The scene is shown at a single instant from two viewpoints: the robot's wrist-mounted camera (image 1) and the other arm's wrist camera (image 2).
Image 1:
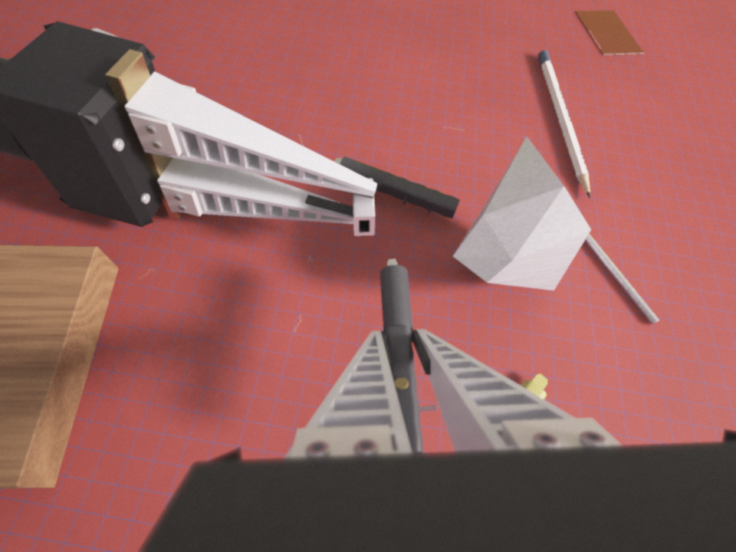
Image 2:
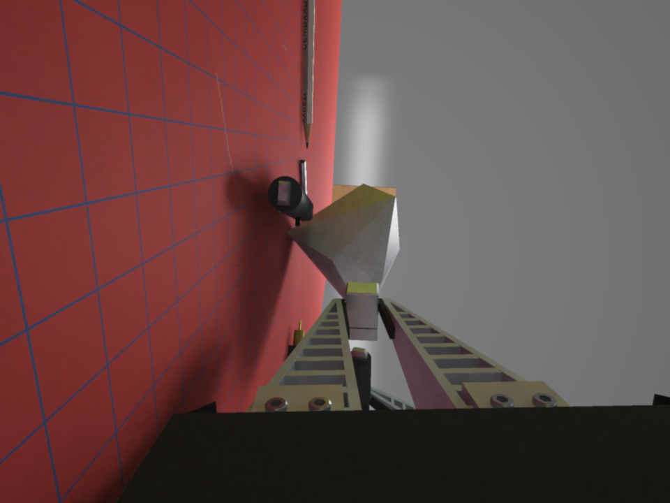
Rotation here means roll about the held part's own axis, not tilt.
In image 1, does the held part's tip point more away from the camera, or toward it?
away
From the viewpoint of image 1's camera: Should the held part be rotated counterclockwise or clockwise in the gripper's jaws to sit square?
clockwise
